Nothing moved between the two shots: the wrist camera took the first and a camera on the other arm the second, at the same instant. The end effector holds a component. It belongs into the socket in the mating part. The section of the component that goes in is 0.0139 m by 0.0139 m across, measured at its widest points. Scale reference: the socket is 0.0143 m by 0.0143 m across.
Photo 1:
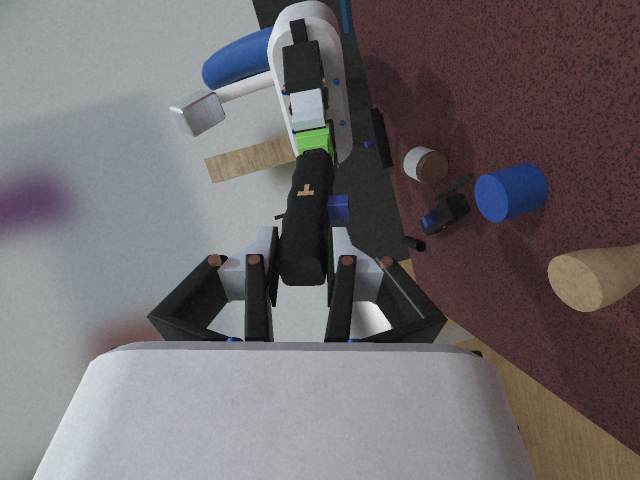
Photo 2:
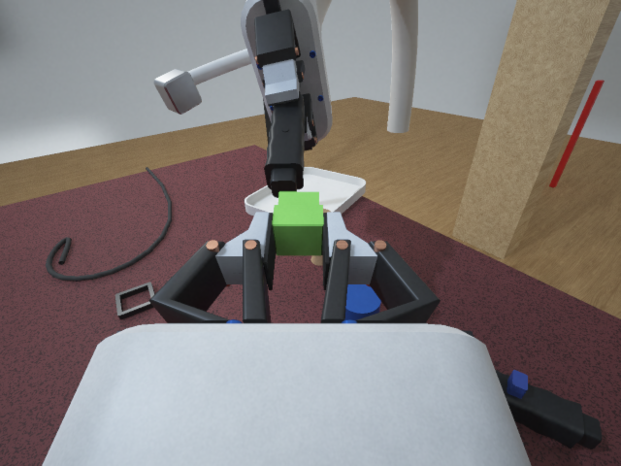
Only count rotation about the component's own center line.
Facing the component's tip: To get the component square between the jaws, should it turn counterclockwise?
Yes
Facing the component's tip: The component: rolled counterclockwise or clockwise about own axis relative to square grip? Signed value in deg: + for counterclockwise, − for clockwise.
-10.0
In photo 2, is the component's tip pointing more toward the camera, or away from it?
Toward
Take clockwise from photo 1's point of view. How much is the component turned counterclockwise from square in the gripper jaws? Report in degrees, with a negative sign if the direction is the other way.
10.0
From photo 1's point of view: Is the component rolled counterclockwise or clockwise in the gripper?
Counterclockwise
